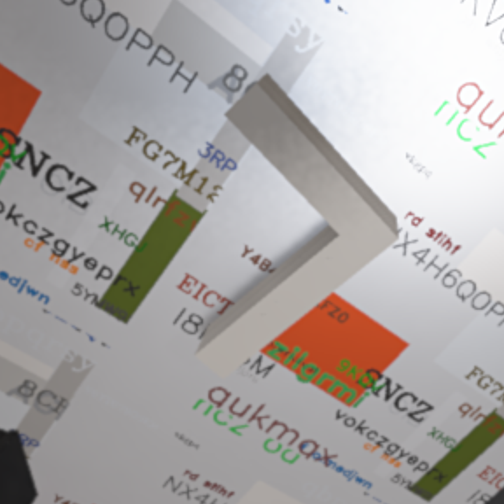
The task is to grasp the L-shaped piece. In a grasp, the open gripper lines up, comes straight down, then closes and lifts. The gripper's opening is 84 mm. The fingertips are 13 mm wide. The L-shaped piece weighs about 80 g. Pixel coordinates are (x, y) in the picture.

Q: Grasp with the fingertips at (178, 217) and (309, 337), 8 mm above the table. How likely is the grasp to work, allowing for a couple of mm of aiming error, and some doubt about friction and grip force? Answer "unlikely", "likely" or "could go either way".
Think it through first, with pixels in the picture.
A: Way in: clear.
The fingers overlap it by 20 mm from their tips.
Width at the pads: 20 mm
Once gripped, the pads press on it head-on.
Weight: about 80 g
Center of mass: (298, 239), 38 mm horizontally from the middle of where it's gripped
The pads can hold that.
Answer: likely
